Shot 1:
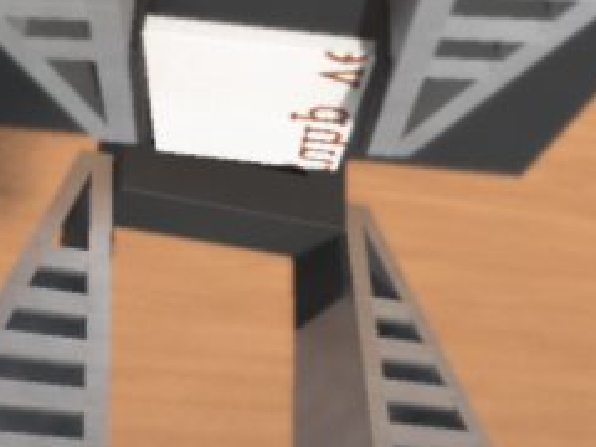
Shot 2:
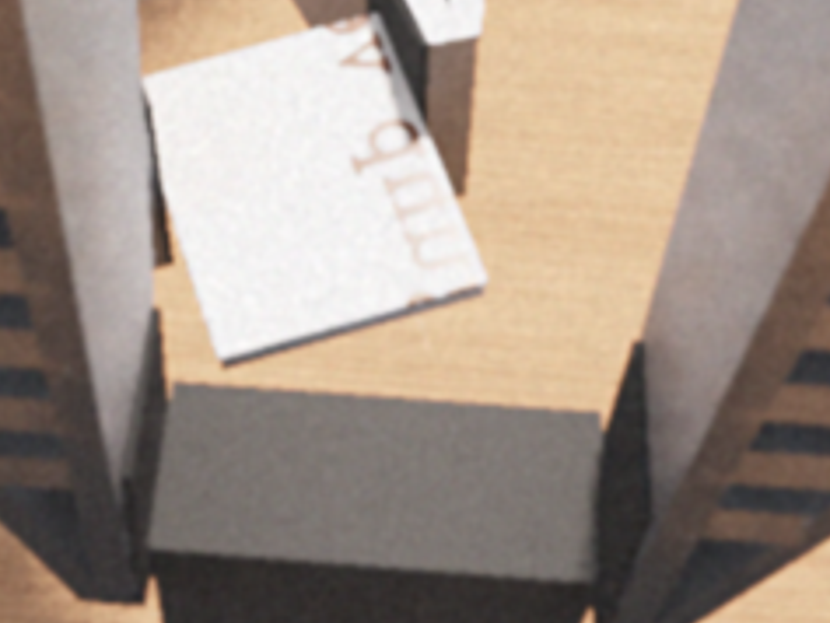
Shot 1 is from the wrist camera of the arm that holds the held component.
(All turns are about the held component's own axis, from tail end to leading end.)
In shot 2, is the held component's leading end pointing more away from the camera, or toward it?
toward

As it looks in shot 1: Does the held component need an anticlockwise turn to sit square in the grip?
yes

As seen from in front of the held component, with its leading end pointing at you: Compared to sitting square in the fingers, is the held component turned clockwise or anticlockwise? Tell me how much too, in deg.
4 degrees anticlockwise
